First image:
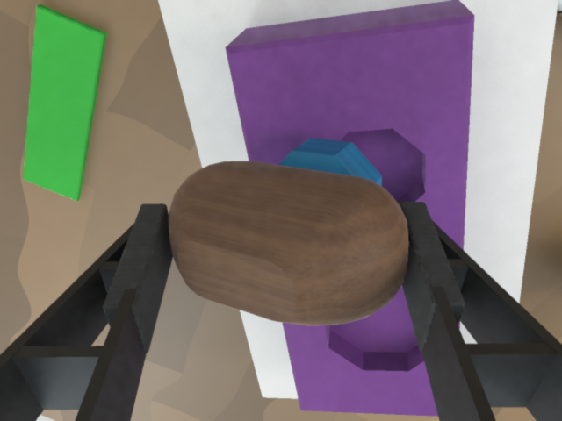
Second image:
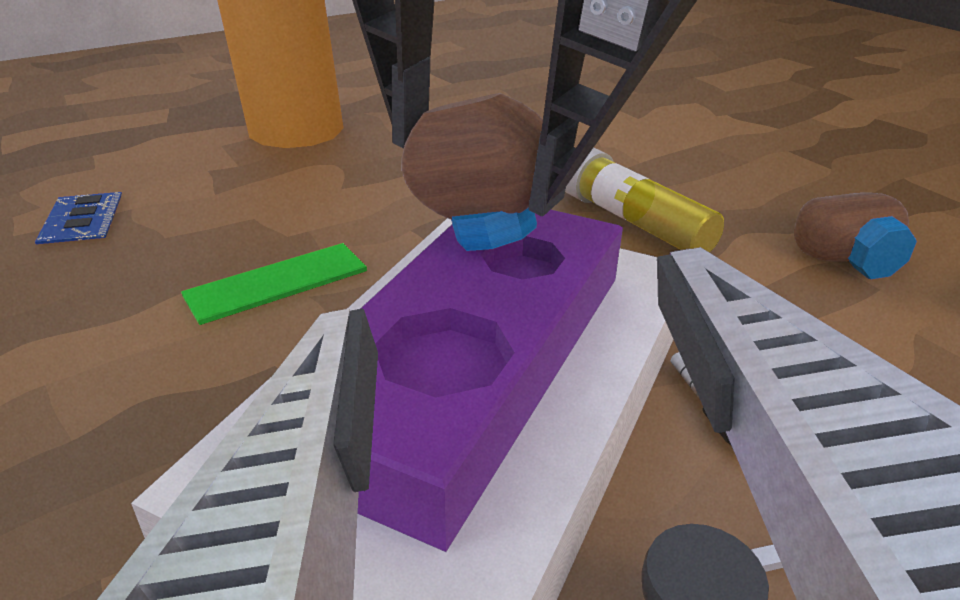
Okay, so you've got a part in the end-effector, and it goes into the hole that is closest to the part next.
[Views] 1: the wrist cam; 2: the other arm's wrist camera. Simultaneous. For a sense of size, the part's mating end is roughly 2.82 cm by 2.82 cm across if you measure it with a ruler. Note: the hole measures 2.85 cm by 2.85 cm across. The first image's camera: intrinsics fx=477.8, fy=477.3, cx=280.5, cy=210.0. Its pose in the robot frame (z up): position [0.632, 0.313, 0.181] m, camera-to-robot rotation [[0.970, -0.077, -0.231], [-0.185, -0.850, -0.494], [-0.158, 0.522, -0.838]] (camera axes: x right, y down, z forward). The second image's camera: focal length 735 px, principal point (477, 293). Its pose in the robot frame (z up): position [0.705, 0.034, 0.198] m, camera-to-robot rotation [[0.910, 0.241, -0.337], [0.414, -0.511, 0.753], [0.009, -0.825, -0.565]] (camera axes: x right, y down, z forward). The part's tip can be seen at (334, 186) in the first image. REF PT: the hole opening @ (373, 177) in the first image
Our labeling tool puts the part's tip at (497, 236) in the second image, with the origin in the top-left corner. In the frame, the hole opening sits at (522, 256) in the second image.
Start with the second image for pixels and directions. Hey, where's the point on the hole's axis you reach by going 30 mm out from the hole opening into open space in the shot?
(526, 181)
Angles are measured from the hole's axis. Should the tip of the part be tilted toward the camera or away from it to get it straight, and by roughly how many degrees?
Away from the camera, 13°
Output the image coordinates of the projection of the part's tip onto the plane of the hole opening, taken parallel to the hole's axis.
(497, 248)
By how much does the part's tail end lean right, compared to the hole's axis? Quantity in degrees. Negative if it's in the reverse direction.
-16
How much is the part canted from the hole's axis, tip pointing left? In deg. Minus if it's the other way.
-16
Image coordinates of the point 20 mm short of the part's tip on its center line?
(483, 183)
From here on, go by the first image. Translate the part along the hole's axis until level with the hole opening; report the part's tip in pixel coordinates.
(335, 177)
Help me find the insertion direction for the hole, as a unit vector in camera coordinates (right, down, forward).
[0.16, -0.52, 0.84]
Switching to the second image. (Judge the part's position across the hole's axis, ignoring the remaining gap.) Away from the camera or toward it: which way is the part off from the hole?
away
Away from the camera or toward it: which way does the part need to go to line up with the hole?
toward
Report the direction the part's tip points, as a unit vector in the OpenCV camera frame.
[0.26, 0.91, 0.33]
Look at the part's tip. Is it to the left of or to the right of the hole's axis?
left
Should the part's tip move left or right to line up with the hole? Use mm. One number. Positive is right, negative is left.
9.5
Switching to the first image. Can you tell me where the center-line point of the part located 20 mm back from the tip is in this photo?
(300, 217)
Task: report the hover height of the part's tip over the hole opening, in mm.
5.4 mm
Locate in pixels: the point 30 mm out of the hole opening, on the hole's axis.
(373, 237)
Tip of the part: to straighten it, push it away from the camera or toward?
Toward
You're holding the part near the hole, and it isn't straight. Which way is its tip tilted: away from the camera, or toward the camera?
away
